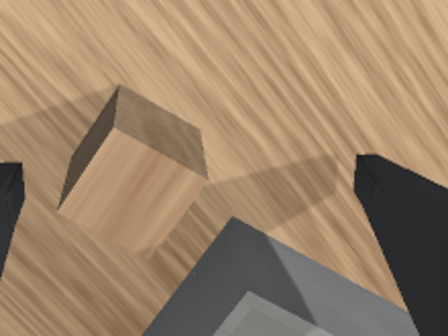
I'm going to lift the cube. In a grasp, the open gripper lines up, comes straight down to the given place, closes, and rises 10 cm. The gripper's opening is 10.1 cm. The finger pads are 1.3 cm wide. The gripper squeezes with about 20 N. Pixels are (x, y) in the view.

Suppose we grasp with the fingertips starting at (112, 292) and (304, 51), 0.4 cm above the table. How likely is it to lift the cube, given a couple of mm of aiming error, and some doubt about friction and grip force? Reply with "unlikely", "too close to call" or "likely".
too close to call
